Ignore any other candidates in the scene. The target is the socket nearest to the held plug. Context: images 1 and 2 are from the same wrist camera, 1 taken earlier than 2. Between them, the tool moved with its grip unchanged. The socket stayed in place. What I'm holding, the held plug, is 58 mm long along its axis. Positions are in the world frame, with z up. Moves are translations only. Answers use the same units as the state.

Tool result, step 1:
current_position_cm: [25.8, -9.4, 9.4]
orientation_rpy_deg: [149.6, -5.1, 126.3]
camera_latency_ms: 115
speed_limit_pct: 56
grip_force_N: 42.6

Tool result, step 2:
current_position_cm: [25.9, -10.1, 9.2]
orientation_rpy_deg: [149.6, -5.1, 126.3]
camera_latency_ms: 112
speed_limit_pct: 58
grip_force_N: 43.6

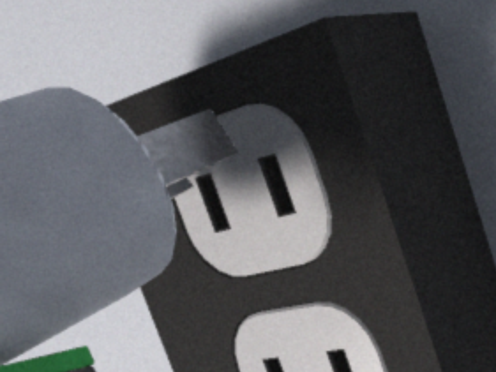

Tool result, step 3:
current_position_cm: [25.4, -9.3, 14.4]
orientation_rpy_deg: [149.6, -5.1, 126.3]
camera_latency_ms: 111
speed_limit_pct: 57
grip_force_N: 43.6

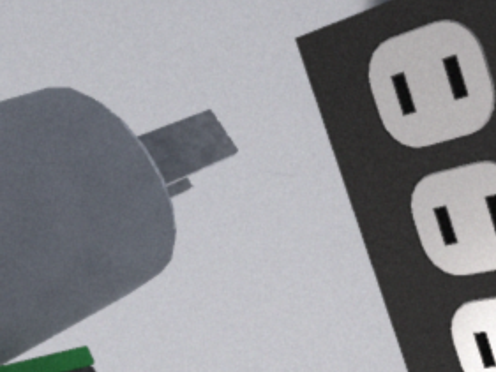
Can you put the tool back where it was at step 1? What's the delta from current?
[0.4, -0.1, -5.0]
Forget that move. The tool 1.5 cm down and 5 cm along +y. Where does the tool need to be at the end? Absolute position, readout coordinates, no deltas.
[25.4, -4.3, 12.9]
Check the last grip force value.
43.6 N
